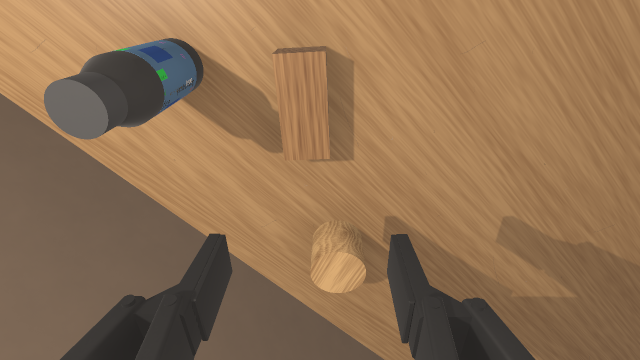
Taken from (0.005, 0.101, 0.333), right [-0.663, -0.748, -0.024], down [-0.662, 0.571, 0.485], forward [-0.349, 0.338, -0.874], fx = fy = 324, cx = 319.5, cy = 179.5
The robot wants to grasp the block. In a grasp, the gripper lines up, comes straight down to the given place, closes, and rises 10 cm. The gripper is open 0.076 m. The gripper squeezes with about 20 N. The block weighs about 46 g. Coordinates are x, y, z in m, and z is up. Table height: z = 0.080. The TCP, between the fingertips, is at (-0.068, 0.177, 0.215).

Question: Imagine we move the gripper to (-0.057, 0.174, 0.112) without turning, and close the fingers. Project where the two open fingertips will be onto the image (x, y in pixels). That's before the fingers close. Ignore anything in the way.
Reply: (257, 147) and (359, 146)

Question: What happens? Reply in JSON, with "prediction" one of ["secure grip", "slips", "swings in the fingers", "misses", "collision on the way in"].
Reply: {"prediction": "misses"}
